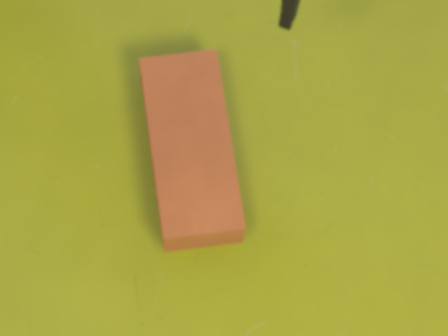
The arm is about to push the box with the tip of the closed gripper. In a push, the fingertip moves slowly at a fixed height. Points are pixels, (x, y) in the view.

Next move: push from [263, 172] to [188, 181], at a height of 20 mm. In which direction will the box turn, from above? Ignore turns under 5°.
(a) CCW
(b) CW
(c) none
b
